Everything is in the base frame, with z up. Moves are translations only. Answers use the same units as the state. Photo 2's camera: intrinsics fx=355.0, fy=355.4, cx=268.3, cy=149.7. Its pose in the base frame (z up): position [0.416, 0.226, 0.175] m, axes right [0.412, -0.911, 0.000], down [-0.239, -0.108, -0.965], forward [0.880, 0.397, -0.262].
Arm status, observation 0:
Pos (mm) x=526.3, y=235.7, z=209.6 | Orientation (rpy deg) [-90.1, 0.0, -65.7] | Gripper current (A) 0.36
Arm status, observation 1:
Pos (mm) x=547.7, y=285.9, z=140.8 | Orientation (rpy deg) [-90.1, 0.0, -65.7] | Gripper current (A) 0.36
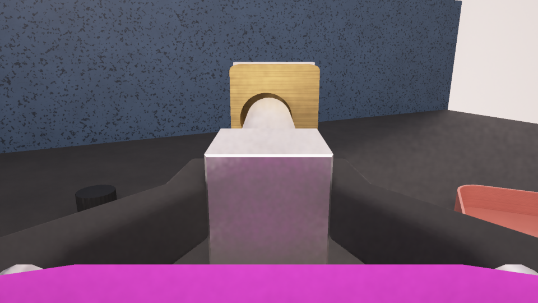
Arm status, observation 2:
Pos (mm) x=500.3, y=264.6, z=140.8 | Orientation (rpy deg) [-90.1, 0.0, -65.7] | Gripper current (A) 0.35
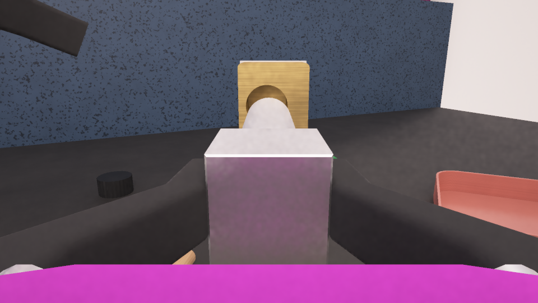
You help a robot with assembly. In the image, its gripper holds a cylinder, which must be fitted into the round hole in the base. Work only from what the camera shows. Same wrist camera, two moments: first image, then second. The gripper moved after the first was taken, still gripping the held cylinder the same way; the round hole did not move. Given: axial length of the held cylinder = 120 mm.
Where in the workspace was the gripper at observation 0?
x=526.3, y=235.7, z=209.6
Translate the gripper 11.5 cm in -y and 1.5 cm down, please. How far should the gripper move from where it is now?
x=0.0, y=-115.0, z=-15.0
